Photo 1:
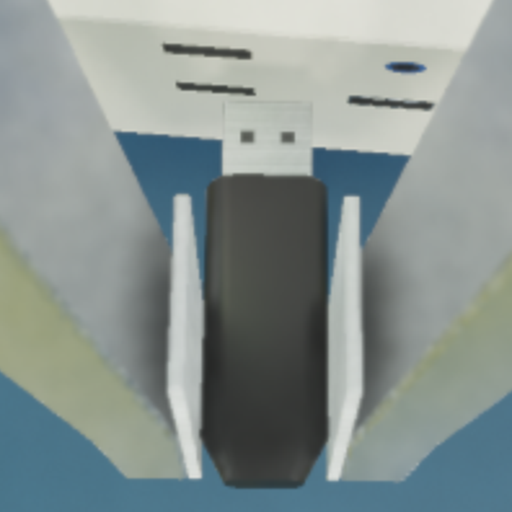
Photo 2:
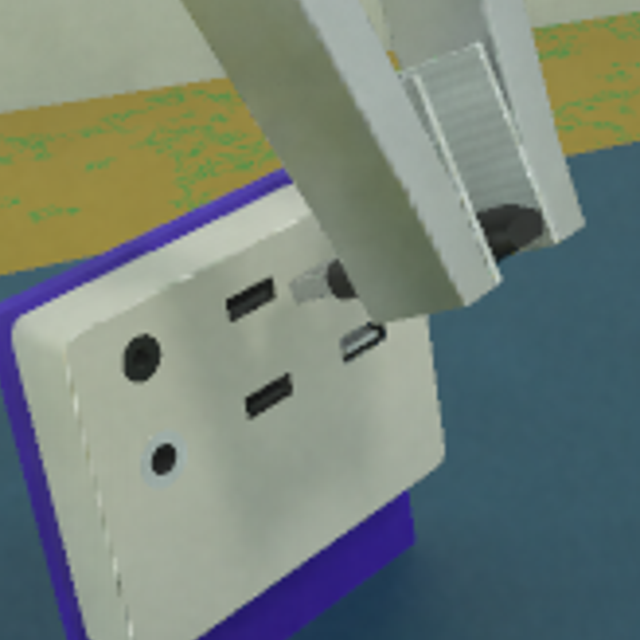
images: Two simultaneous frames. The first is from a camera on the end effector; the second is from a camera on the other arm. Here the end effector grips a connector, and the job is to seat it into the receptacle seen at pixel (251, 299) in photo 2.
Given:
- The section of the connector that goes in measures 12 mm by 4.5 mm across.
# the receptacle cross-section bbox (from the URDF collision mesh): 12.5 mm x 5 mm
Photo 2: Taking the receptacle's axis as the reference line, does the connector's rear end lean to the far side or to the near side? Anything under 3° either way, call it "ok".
near side

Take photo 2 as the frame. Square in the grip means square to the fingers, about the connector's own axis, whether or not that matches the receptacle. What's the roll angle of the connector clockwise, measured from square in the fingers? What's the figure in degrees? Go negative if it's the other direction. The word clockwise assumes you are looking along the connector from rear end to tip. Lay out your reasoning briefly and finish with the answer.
Across its tip, its midline runs from x=306, y=270 to x=315, y=292
Square in the fingers, that would run from x=306, y=270 to x=315, y=292
So it's rolled about 0°
Answer: 0

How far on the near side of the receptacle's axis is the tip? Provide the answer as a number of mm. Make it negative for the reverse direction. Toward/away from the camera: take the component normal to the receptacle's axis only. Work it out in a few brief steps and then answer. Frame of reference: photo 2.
Photo 2: tip at x=311, y=281, receptacle at x=251, y=299
Photo 1: tip at x=267, y=109, receptacle at x=207, y=51
Let g be the gap along the axis, d the offset away from photo 2's camera, and s the offset downward in photo 2
s ≈ -6.2 mm
In photo 2 it looks 10.1 mm out along the axis: 0.7 g + 0.71 d + 0.01 s = 10.1
In photo 1 it looks 9.0 mm across the axis (right is positive): 0.88 d - 0.48 s = 9.0
Solving: g = 7.6 mm, d = 6.8 mm
Answer: -6.8
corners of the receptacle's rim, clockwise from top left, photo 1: x=160, y=42, x=251, y=50, x=252, y=60, x=164, y=53
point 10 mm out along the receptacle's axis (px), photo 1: x=201, y=124
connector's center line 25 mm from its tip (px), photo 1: x=266, y=276
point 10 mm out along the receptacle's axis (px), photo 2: x=287, y=309
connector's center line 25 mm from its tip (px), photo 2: x=404, y=258
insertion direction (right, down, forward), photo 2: [-0.69, -0.18, 0.70]
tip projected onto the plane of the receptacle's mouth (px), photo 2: x=284, y=274
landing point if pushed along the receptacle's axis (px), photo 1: x=272, y=54

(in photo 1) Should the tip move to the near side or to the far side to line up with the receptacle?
far side
